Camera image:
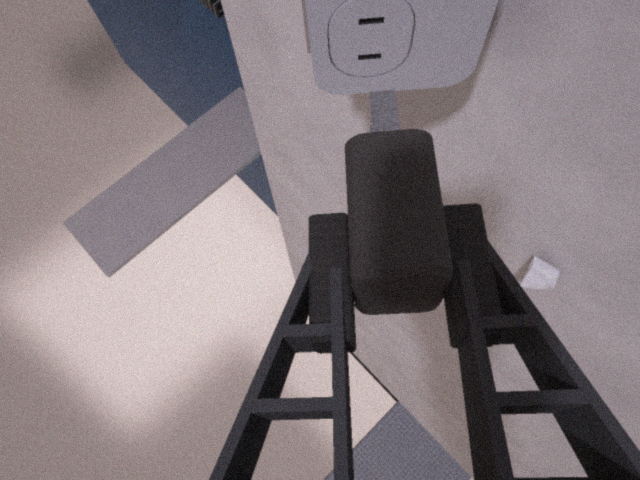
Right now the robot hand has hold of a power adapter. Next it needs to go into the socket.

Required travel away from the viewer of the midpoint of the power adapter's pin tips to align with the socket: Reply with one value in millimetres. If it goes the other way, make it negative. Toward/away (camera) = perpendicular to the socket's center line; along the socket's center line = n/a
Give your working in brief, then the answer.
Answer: Tip at [381, 109], socket at [370, 39]
Gap along the axis ≈ 24.6 mm
Pushed straight in, it lands at [374, 37]
Its miss has a component of 1.4 px toward the viewer
Scale that way ≈ 2.79 px/mm
Offset = 1.4 / 2.79 = 0.5 mm
=> 0.5
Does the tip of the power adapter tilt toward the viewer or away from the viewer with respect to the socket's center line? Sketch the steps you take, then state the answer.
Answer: If it were straight, the power adapter would be seen about 52° from end-on
It's seen about 49° from end-on
Its tail end leans 52 - 49 = 3° toward the viewer, so its tip points away from the viewer
=> Away
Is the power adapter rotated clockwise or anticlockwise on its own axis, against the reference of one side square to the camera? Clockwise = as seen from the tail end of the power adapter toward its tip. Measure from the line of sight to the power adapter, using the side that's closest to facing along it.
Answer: Clockwise
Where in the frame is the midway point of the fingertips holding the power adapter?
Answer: [392, 220]
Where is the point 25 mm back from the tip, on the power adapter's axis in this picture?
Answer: [389, 192]
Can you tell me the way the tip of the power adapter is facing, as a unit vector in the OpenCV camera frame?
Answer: [-0.01, -0.90, 0.43]
